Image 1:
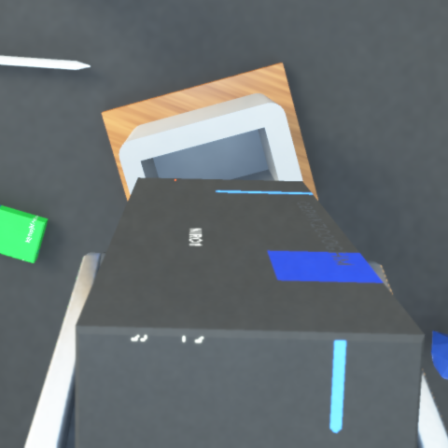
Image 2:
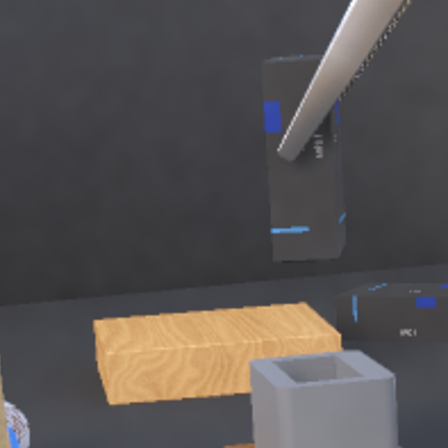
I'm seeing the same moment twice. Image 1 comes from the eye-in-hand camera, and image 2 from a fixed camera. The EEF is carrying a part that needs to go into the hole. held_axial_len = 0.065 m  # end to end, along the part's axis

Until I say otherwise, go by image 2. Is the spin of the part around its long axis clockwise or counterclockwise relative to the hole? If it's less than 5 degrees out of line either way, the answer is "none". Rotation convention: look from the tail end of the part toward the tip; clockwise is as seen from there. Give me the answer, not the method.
clockwise
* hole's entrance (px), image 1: [211, 176]
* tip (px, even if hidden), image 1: [218, 219]
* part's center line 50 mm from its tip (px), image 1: [235, 339]
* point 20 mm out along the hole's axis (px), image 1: [213, 195]
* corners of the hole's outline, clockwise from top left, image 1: [140, 160], [264, 127], [282, 192], [159, 224]
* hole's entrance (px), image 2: [316, 368]
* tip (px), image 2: [310, 253]
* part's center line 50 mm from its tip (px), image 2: [302, 103]
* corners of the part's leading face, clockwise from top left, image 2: [286, 247], [344, 244], [336, 260], [275, 263]
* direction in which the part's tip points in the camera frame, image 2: [0.06, 0.98, 0.18]
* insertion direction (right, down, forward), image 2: [0.06, 0.98, 0.18]
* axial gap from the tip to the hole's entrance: 39.3 mm
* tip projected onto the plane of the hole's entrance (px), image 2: [317, 368]
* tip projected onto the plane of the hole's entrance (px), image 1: [212, 177]
